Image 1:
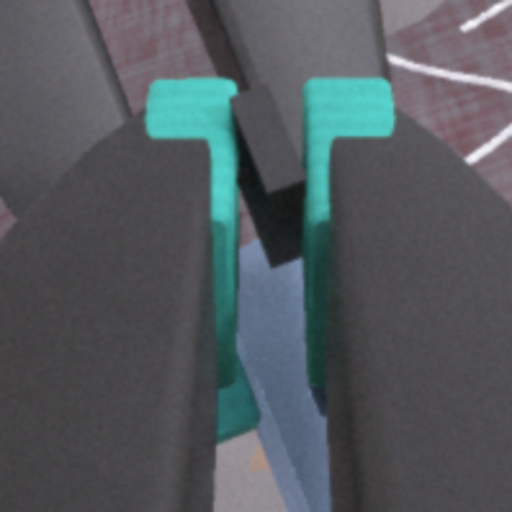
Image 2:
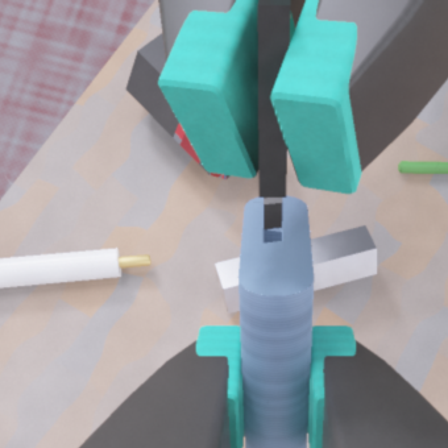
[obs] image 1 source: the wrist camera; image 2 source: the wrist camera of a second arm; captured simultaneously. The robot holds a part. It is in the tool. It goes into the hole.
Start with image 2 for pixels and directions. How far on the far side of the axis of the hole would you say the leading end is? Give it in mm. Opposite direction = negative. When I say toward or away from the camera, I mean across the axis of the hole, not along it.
-16.3
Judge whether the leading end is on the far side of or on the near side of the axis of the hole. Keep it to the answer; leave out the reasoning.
near side
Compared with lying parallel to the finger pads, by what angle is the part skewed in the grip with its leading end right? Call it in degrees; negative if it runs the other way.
-1
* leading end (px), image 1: (271, 239)
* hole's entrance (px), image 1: (326, 394)
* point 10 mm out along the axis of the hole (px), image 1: (330, 376)
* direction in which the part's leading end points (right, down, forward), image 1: [0.02, 0.39, 0.92]
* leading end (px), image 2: (273, 223)
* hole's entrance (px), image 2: (273, 235)
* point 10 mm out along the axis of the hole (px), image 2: (272, 182)
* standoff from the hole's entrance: 10.4 mm
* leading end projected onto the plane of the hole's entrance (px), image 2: (273, 283)
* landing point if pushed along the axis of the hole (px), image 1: (271, 266)
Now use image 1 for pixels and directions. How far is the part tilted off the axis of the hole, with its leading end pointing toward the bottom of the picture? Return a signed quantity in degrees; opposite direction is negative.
0
